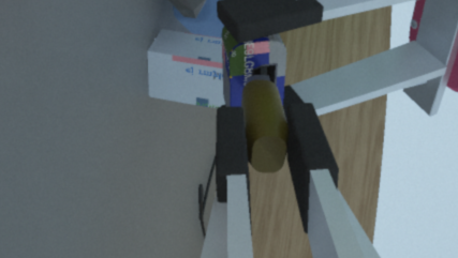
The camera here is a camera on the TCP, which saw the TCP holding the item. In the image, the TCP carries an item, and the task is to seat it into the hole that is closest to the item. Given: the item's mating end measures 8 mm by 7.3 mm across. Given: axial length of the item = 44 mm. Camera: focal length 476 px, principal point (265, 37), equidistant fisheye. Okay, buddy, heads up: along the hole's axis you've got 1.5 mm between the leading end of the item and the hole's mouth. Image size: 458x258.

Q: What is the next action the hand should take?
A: Tilt the item's rear end 4 deg right and 19 deg to the far side, pivoting on its tip. Turn it 6 deg counterclockwise, as seen from its rear end. Move the item 3 mm right and 2 mm to the near side. Then slide it straight in.
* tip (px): (256, 85)
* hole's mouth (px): (264, 75)
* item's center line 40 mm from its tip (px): (267, 146)
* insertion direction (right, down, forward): [-0.23, -0.56, 0.80]
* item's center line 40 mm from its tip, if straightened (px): (288, 176)
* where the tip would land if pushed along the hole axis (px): (255, 82)
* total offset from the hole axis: 4 mm
